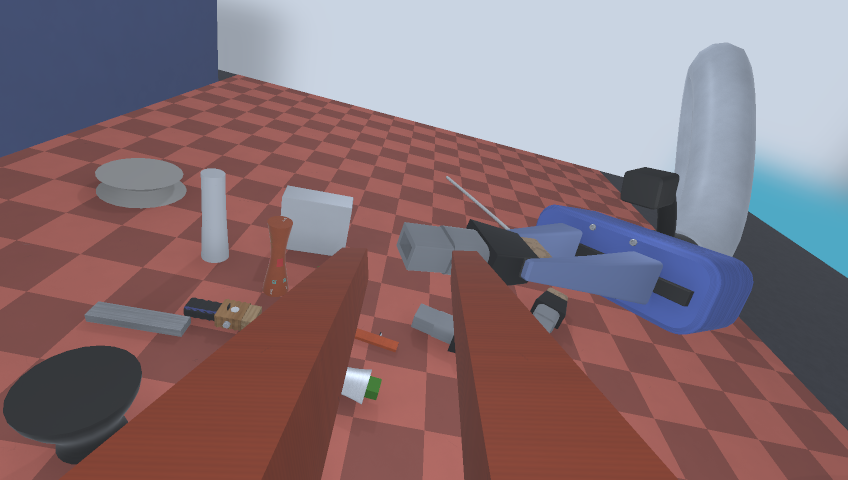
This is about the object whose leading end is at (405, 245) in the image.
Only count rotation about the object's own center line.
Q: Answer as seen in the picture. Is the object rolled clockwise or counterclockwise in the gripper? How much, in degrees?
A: Clockwise, 15°
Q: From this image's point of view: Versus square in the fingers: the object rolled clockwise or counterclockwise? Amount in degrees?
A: Clockwise, 15°
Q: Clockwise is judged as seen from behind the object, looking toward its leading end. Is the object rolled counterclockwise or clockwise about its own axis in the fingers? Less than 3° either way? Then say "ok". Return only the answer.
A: Counterclockwise
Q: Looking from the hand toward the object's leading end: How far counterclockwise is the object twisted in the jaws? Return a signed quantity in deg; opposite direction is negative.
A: 15
